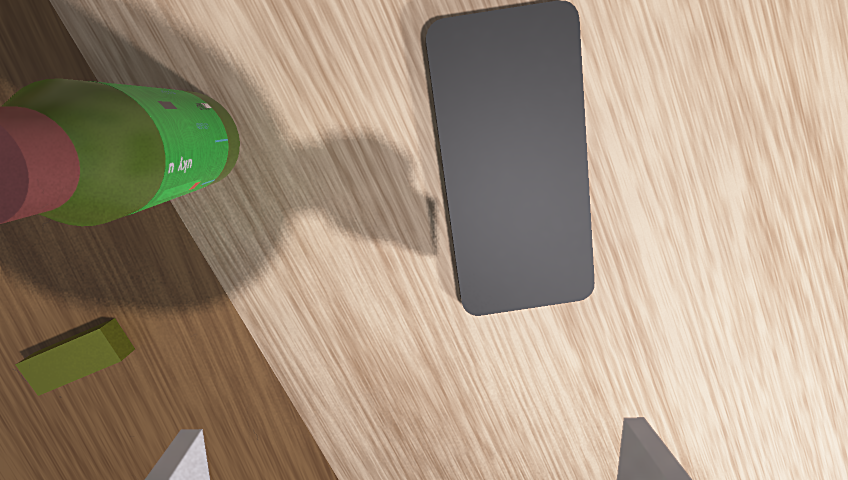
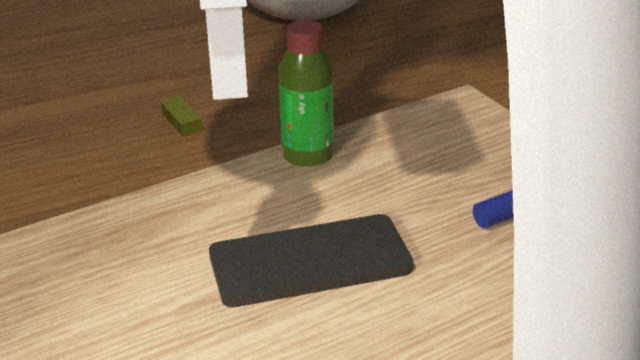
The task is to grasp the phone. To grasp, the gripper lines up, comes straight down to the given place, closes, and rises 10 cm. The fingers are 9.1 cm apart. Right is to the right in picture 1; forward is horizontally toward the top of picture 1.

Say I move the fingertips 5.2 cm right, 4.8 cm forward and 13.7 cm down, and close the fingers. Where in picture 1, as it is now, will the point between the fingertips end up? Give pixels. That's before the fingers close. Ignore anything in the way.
(520, 172)

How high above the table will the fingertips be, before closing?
0.5 cm

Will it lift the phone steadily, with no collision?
Yes.

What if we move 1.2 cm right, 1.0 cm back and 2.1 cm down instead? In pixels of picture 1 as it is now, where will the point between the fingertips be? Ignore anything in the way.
(457, 437)

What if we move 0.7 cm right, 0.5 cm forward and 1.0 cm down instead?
(444, 417)

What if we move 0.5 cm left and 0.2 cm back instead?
(393, 469)
